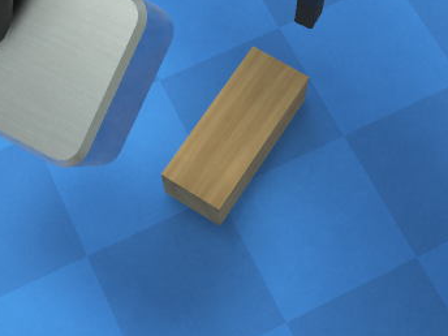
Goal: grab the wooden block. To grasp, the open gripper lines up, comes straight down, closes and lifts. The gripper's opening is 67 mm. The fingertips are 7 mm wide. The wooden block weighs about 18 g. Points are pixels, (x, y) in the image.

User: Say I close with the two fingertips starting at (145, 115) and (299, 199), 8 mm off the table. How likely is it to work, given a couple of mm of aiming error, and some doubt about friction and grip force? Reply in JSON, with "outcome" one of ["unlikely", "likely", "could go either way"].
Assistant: {"outcome": "likely"}
